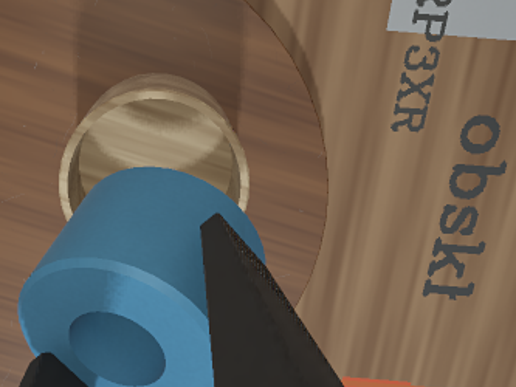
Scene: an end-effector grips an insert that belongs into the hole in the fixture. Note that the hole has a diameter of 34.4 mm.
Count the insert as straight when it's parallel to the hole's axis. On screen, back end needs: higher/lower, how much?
Higher, 21°
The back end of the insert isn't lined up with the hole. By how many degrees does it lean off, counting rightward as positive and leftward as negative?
-19°
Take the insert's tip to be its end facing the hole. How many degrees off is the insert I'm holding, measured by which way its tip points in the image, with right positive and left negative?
19°
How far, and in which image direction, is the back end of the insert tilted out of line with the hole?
19° to the left
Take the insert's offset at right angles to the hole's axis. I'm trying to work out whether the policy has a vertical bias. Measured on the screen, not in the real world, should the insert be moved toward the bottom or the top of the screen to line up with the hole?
Top
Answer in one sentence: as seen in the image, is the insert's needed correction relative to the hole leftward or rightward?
Its needed correction is leftward.
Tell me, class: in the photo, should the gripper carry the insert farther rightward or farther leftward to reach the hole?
It should carry it farther leftward.
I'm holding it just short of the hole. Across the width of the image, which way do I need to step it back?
To the left.
